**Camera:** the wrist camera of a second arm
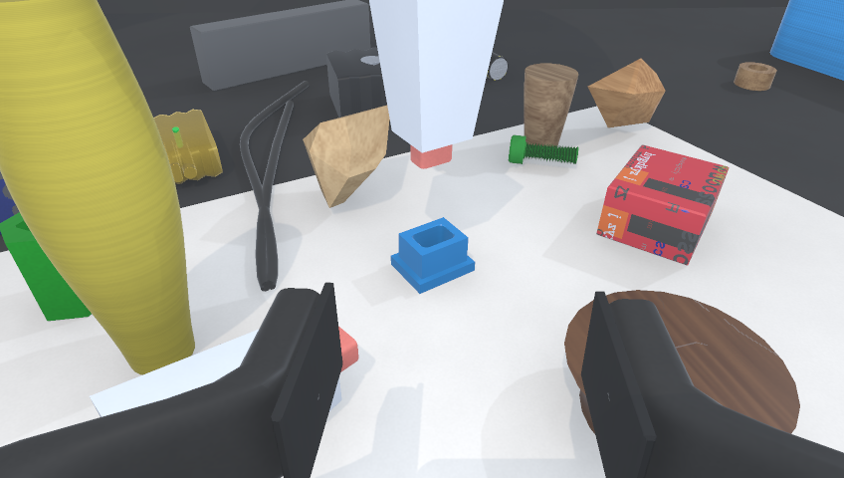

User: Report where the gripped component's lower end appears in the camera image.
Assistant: (431, 160)

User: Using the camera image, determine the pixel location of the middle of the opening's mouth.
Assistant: (433, 235)

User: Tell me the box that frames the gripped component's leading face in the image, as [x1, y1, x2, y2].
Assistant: [409, 151, 452, 169]

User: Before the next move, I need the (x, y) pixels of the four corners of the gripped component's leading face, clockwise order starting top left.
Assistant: (409, 160), (439, 151), (452, 160), (422, 169)

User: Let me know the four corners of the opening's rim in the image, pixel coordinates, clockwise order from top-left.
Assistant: (410, 235), (441, 223), (456, 236), (424, 248)

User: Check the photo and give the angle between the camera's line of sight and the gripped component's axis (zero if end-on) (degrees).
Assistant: 62

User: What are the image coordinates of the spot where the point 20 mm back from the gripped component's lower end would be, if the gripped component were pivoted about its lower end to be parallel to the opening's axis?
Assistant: (432, 97)

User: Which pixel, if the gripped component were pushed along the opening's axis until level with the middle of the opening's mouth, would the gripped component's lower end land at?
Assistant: (429, 227)

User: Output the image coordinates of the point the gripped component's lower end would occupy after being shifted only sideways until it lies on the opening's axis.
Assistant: (435, 167)

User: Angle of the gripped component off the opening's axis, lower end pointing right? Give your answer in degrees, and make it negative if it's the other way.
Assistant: 0

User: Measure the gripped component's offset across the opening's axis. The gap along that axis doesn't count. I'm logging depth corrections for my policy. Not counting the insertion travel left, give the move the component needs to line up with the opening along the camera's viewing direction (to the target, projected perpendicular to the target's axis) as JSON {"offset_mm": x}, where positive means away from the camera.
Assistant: {"offset_mm": -4.3}

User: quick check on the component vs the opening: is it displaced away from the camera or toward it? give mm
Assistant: away from the camera, 4.3 mm

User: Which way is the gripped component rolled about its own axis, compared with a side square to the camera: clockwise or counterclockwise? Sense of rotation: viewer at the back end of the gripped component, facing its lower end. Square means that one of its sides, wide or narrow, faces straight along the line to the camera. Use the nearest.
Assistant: Counterclockwise

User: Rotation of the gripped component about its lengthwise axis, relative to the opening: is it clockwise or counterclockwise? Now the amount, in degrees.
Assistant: 1 deg clockwise
